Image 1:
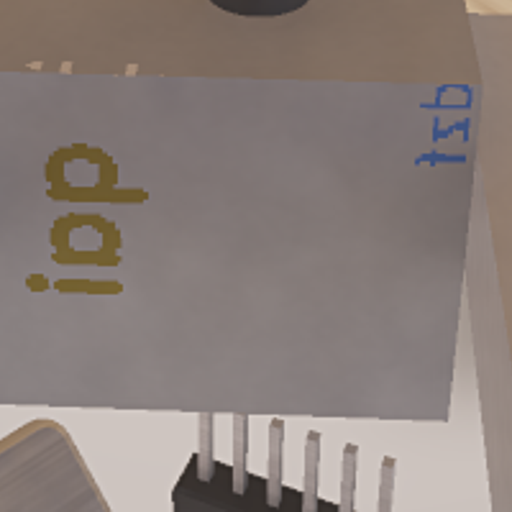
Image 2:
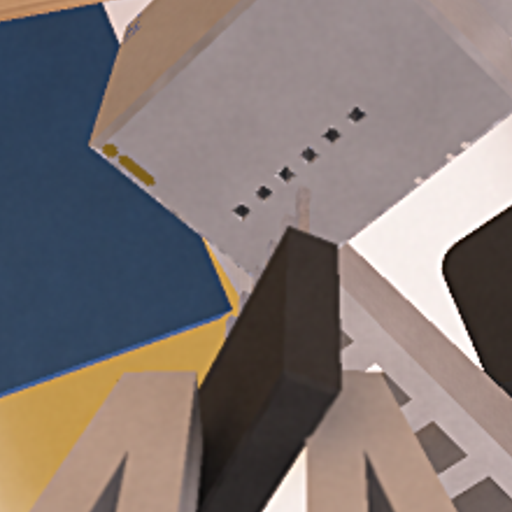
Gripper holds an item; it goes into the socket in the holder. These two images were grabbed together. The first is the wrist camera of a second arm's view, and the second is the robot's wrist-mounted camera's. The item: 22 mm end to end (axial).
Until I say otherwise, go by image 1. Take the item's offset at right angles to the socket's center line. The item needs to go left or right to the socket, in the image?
Left
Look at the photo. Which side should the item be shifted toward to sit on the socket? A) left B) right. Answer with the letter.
A
